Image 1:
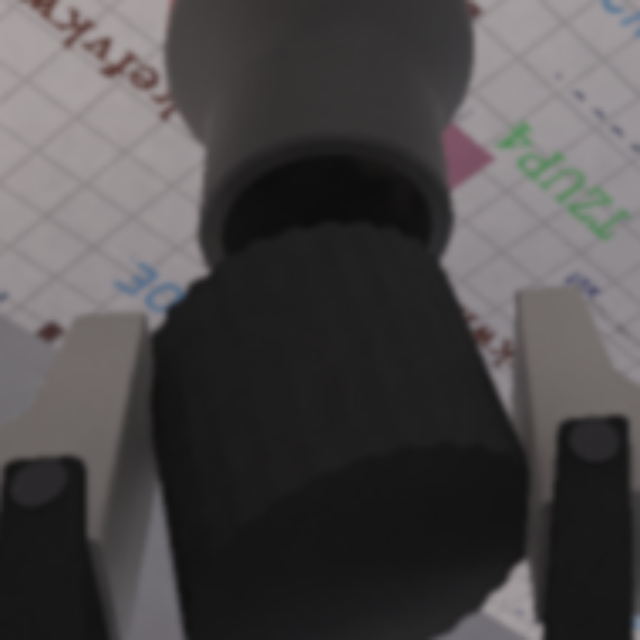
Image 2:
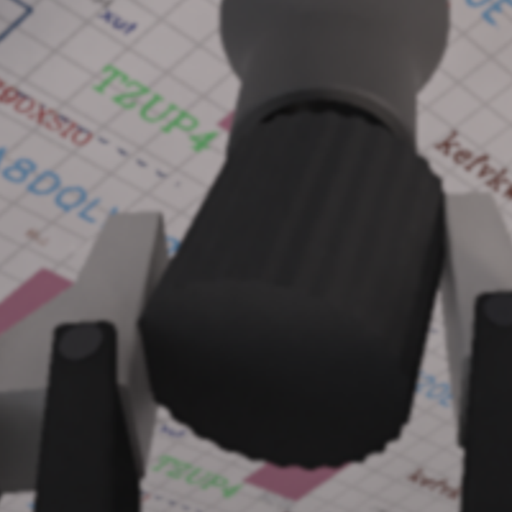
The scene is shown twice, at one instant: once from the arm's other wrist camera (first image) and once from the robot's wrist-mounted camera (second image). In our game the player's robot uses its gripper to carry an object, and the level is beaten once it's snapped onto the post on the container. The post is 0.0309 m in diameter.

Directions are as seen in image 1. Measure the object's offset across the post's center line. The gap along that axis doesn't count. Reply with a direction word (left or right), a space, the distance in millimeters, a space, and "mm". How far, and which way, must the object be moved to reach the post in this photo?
right 3 mm

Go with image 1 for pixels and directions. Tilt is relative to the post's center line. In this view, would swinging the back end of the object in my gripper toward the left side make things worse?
No

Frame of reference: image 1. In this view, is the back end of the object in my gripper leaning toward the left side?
No

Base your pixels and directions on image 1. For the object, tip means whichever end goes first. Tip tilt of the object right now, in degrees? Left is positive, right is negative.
+12°

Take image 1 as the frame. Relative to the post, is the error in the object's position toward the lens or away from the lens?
Away from the lens
